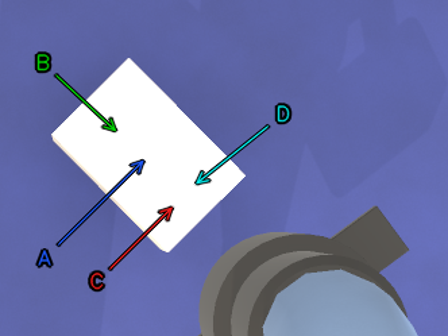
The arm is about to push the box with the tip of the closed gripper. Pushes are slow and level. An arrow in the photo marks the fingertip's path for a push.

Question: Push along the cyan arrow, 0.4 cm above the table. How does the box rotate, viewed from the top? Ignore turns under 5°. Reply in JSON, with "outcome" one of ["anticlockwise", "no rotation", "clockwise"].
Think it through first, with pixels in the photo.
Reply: The push goes from (267, 126) to (197, 182).
In the photo, it goes mostly left.
The center of mass is at (145, 157).
The push's line passes below the center of mass.
Pushing left, below the center of mass, turns it clockwise.
Answer: {"outcome": "clockwise"}
